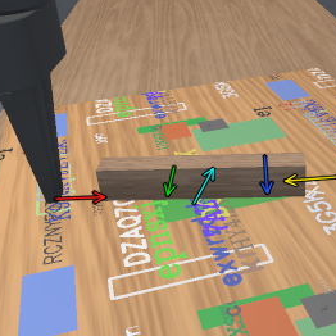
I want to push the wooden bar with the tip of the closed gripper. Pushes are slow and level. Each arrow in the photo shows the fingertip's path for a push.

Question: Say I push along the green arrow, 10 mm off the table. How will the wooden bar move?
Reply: It slides, and turns counterclockwise by about 25° (seen from above).

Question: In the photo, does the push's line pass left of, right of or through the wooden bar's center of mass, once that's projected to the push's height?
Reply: Left of it

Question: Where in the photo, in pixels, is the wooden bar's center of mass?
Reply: [202, 176]

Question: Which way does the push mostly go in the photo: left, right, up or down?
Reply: down
